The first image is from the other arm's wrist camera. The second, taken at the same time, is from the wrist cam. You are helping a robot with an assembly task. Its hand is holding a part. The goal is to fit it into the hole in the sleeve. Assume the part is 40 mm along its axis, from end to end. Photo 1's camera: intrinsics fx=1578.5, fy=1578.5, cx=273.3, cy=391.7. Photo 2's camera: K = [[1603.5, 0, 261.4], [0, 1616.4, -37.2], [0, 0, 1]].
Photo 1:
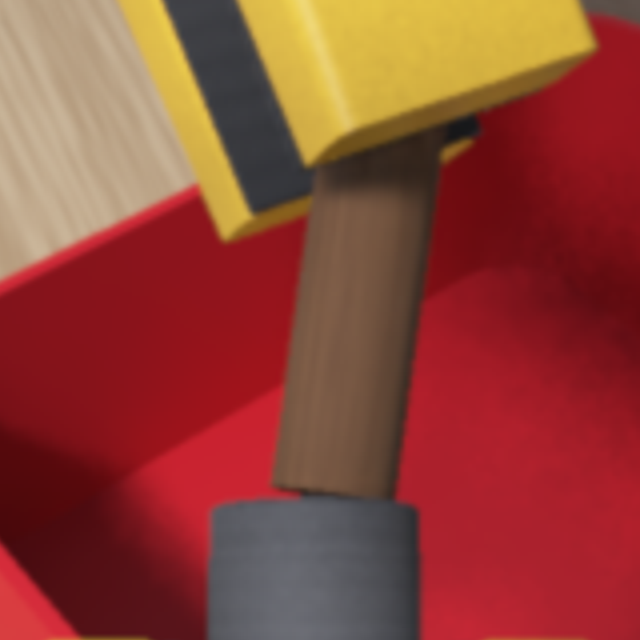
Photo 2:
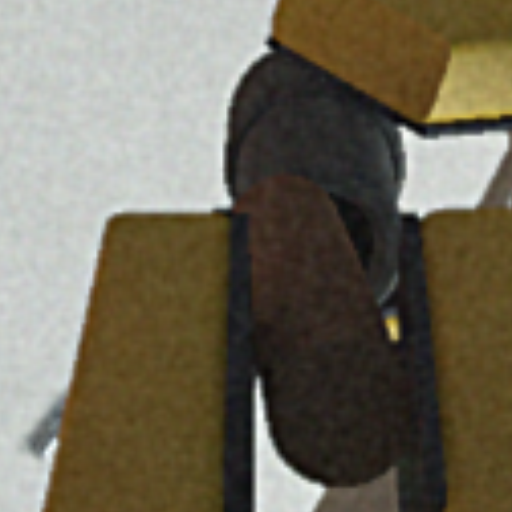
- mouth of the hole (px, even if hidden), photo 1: (314,507)
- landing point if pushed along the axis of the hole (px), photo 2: (284,223)
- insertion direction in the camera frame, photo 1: [0.00, 0.99, -0.17]
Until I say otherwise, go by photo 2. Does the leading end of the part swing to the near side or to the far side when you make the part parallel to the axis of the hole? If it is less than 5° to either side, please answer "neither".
near side
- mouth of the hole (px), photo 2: (318,249)
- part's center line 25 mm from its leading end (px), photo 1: (378,167)
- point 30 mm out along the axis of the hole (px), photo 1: (312,104)
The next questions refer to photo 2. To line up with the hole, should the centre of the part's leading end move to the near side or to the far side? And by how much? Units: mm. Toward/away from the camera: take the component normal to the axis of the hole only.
far side, 2 mm
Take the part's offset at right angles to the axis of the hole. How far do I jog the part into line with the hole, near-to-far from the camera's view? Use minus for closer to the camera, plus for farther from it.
+2 mm
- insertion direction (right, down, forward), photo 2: [0.01, -0.24, 0.97]
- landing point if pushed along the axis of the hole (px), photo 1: (332,511)
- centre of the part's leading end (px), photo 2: (284,228)
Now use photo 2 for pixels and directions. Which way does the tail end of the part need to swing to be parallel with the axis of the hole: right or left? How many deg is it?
left, 5.1°
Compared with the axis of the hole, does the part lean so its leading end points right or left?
left
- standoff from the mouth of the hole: 1 mm
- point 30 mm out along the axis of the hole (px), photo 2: (328,431)
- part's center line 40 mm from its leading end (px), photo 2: (342,412)
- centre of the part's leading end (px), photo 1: (332,496)
